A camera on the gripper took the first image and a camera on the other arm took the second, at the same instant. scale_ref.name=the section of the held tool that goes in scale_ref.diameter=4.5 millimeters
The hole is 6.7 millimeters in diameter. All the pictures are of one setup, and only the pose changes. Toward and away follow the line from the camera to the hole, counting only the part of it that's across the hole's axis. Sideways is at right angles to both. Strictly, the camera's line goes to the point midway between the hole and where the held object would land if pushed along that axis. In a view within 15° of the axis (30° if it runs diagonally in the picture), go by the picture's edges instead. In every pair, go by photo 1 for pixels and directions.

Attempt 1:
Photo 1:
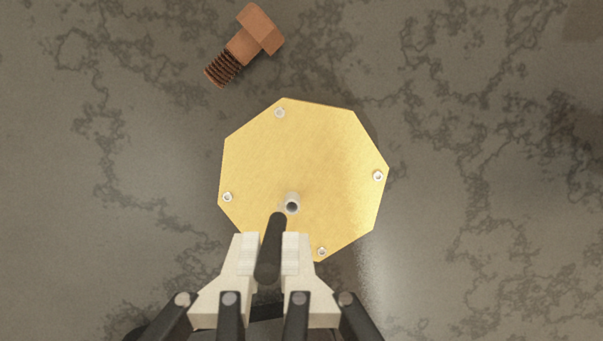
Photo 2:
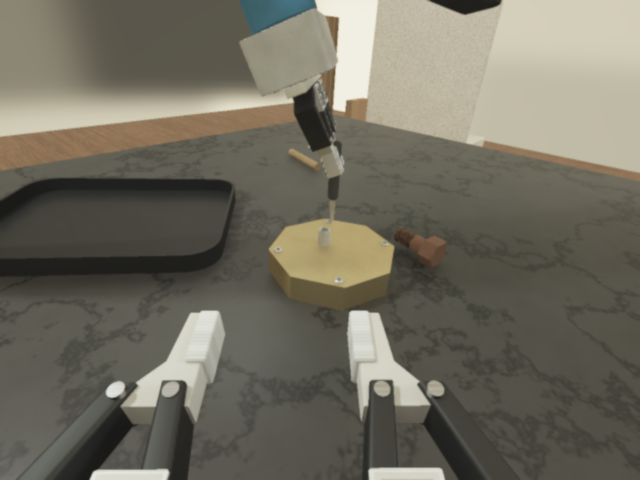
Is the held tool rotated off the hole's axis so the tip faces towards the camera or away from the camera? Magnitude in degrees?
1° towards
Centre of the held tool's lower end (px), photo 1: [282, 201]
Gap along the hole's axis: 3 mm

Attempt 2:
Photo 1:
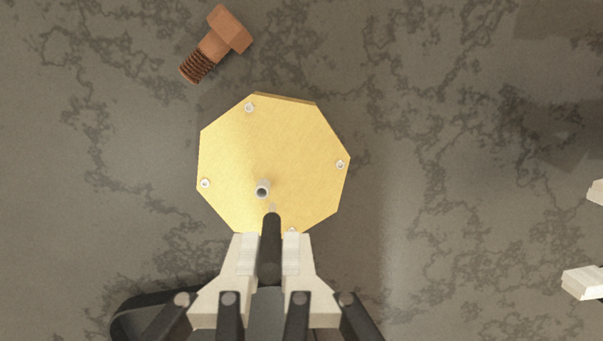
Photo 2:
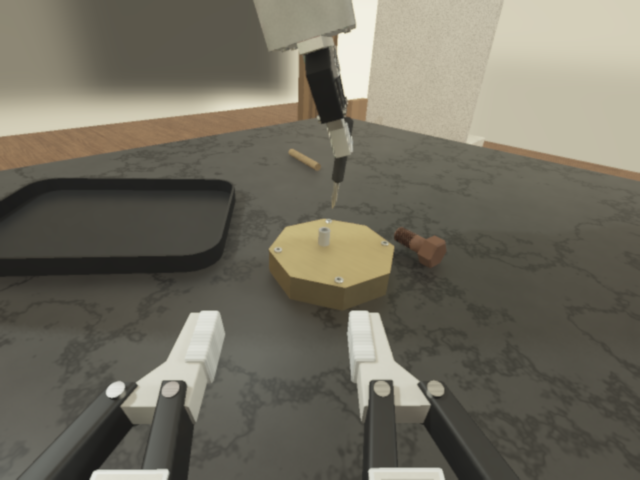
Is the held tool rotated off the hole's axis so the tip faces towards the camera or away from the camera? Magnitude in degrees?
5° away
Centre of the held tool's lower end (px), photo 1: [272, 201]
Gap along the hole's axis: 25 mm

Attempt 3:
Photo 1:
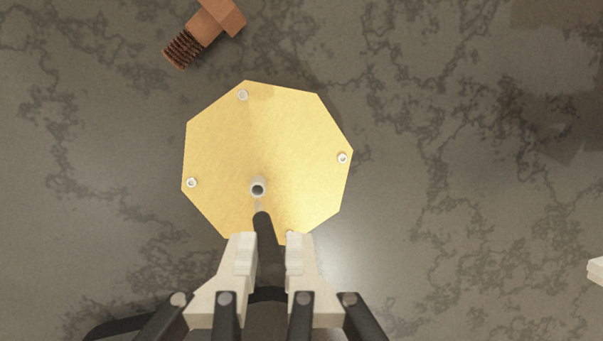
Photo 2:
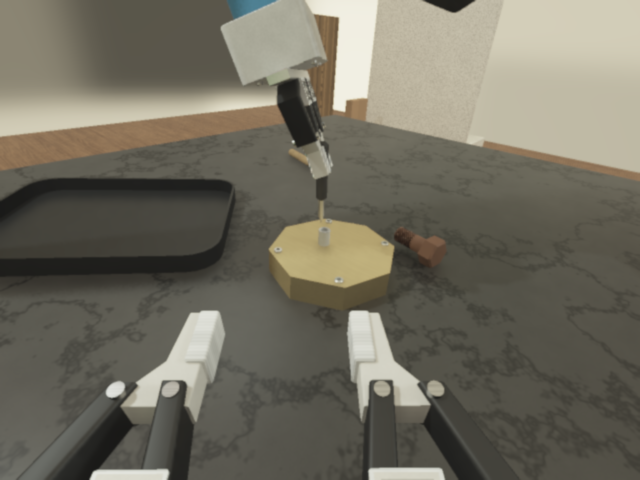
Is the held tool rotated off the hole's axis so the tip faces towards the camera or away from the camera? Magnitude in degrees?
0°
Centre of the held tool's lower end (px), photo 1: [256, 200]
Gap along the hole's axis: 6 mm

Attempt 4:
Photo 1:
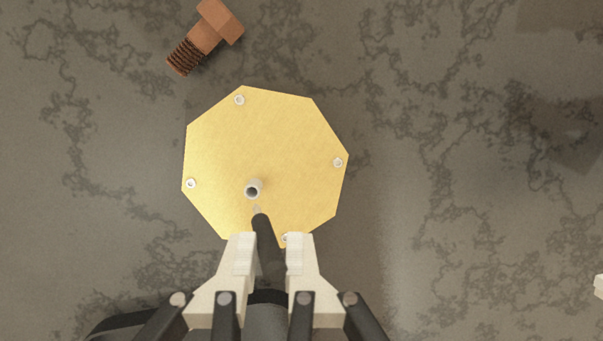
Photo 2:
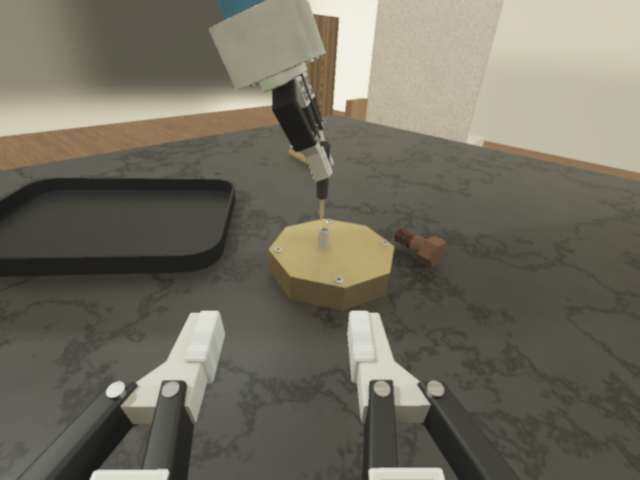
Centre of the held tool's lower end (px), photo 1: [254, 203]
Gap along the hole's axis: 10 mm
